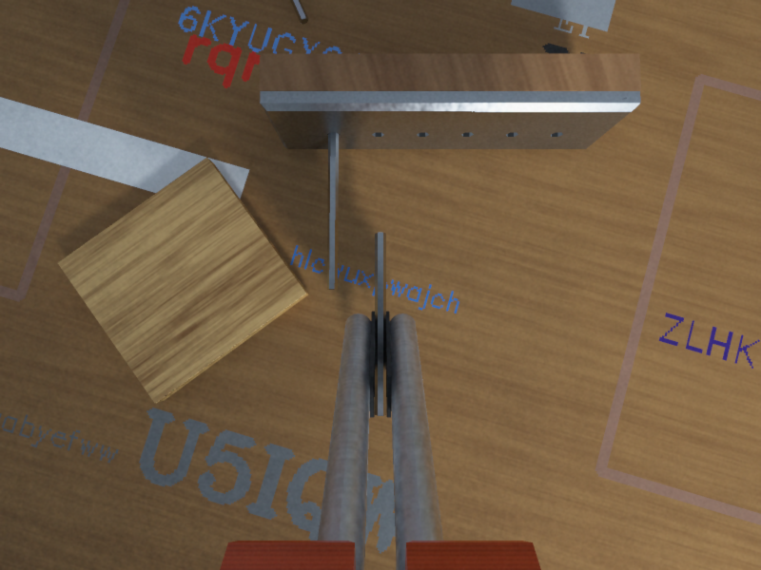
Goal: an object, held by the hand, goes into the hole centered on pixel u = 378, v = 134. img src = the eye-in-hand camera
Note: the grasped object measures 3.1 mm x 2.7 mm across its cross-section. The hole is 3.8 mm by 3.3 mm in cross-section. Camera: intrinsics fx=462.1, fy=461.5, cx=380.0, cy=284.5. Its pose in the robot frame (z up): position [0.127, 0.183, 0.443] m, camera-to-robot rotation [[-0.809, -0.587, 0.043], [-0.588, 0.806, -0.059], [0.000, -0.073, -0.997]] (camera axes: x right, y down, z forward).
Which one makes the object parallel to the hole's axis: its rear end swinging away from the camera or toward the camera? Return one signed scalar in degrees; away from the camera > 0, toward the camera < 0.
+1
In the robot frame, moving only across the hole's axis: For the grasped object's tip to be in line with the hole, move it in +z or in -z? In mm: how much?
6.3 mm -z
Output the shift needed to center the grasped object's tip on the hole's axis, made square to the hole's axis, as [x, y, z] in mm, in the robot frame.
[0.6, 0.4, -6.3]
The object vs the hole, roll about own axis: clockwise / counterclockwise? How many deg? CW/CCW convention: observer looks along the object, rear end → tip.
Unclear from this view: somewhere between 18° clockwise and 25° counterclockwise. A closer look or another angle would help.
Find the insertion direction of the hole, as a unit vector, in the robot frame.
[0.59, -0.81, 0.00]
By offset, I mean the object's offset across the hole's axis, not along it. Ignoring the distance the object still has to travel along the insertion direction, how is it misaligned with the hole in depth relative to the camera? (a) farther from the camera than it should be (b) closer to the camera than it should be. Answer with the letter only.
b
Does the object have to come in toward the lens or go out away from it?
out
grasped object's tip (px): x=380, y=233
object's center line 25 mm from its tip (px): x=380, y=322
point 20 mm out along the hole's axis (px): x=378, y=200
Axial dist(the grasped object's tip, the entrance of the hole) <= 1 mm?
no
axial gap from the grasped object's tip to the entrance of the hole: 31.1 mm
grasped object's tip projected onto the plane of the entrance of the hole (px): x=380, y=125
